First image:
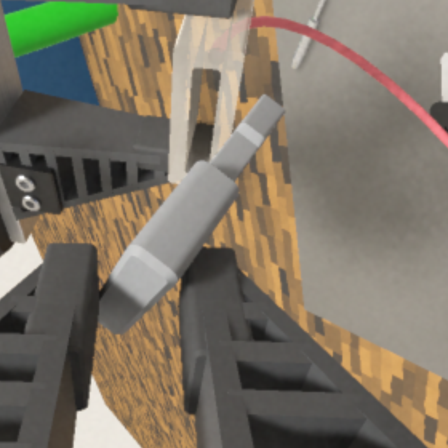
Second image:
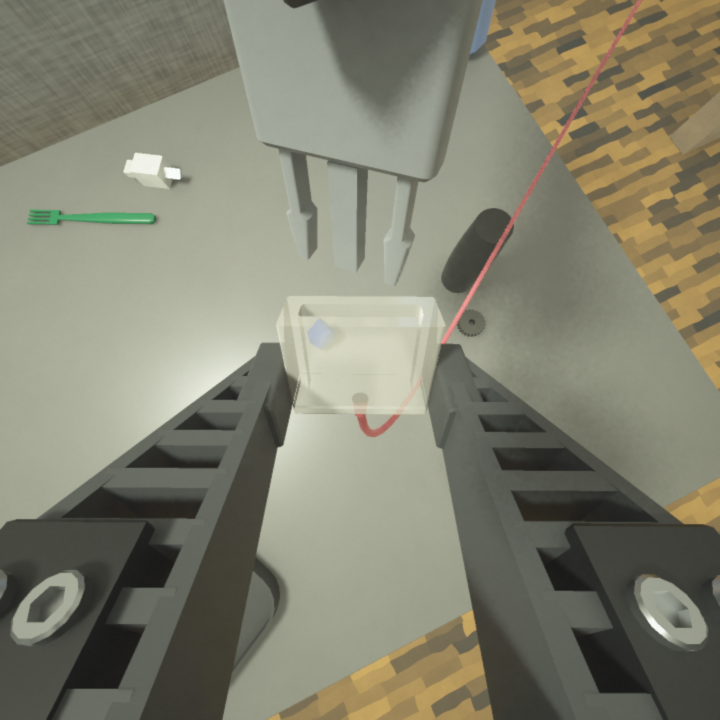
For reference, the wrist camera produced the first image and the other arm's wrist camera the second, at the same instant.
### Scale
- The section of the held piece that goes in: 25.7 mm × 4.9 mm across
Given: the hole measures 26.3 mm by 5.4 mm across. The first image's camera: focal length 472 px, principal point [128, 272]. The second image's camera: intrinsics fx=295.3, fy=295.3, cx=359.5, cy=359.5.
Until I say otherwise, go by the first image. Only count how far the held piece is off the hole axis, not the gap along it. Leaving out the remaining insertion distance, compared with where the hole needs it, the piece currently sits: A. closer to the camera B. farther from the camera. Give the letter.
A
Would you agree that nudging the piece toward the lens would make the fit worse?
Yes
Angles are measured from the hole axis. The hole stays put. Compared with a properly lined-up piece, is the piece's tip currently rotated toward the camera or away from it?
The tip is rotated 2° toward the camera.
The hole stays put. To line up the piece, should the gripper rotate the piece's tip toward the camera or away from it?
Rotate the tip 2° away from the camera.
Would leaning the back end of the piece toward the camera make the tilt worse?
No
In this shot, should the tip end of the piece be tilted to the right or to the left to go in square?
It should be tilted to the left.
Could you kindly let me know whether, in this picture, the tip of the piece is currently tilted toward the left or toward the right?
The tip is tilted toward the right.
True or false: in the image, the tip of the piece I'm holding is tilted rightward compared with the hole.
True
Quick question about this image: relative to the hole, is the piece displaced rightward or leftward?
It's displaced rightward.
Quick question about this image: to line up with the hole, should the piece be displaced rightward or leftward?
It should be displaced leftward.
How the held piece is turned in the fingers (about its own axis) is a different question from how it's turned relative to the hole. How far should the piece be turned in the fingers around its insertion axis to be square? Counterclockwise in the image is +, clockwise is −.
19°
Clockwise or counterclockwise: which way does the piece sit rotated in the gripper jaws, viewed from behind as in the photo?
Clockwise
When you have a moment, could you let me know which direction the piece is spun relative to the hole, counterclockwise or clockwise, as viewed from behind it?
Clockwise
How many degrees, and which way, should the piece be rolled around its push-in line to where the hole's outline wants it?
22° counterclockwise.
